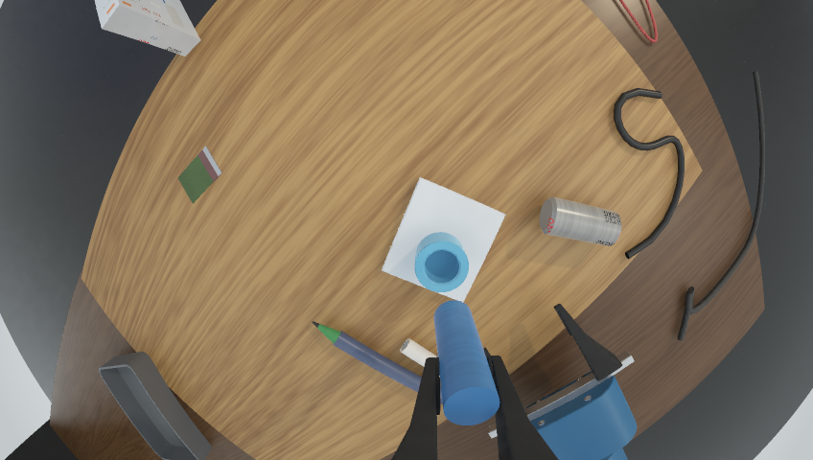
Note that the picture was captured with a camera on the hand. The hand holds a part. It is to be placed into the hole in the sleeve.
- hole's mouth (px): (442, 267)
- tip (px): (452, 317)
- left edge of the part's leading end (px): (434, 320)
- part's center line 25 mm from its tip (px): (459, 346)
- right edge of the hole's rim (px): (459, 264)
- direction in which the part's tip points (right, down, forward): [0.02, -0.24, 0.97]
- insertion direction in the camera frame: [0.04, -0.21, 0.98]
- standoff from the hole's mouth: 29.6 mm
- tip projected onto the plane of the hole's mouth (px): (448, 292)

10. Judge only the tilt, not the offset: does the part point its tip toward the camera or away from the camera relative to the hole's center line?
toward

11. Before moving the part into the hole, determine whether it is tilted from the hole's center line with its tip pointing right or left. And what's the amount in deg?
1° left

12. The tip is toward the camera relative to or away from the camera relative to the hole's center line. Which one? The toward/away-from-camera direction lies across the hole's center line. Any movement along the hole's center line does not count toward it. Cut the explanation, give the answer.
away

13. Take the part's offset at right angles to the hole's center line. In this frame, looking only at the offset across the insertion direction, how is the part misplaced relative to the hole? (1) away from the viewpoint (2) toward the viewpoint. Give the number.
1
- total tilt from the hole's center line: 2°
